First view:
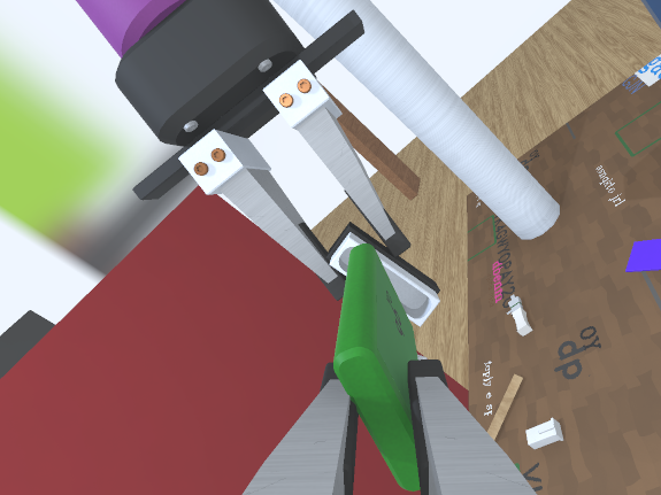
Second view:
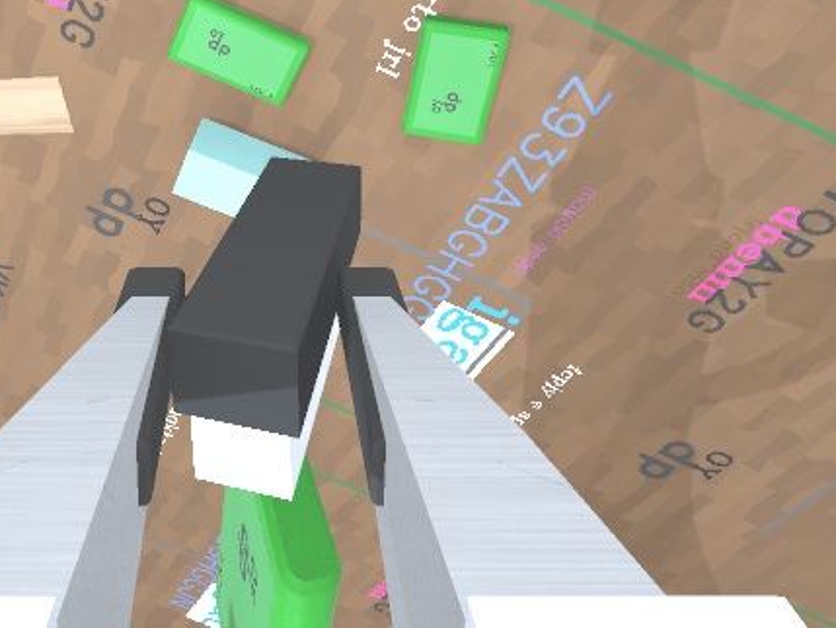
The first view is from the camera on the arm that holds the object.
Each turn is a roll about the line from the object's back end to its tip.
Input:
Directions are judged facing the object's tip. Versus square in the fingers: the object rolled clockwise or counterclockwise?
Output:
clockwise
